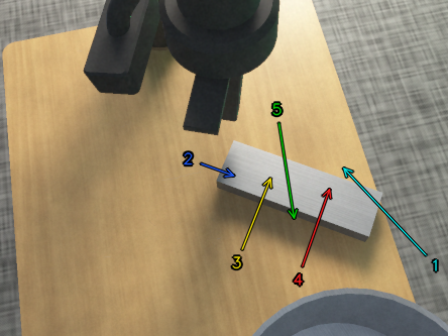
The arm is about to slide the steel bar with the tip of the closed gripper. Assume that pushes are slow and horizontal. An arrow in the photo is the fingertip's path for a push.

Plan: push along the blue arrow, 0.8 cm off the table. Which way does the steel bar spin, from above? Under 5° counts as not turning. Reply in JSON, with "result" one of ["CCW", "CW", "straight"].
{"result": "straight"}
